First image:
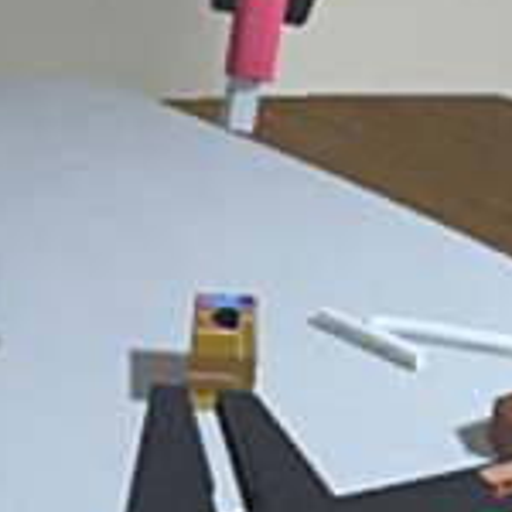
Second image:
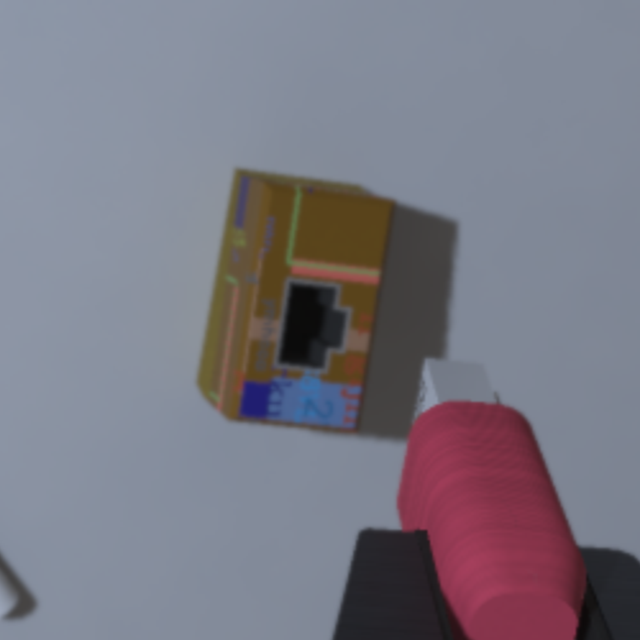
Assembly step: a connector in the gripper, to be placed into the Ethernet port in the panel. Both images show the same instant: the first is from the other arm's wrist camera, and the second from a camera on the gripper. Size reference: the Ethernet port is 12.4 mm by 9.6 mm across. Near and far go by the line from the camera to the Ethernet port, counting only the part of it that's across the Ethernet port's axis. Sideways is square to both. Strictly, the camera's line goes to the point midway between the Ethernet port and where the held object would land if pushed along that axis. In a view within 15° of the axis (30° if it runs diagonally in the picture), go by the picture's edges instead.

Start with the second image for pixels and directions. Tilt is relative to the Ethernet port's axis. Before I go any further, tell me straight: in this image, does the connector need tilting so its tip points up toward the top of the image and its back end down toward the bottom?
No

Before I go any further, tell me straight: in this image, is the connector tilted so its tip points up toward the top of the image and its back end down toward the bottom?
Yes

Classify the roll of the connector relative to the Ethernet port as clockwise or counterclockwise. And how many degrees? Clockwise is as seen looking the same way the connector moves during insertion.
4° counterclockwise

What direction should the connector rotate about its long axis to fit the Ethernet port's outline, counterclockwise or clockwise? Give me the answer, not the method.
Clockwise
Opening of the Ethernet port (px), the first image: [228, 318]
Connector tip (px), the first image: [238, 130]
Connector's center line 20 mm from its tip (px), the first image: [250, 61]
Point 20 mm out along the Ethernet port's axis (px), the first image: [231, 262]
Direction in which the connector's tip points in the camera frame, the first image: [-0.14, 0.93, 0.33]
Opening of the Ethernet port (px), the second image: [307, 325]
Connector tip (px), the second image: [444, 405]
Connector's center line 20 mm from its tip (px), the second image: [470, 492]
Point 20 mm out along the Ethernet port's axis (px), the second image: [344, 346]
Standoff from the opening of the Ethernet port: 62.8 mm
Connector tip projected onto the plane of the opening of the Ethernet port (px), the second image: [305, 326]
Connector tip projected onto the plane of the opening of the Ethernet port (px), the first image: [228, 318]
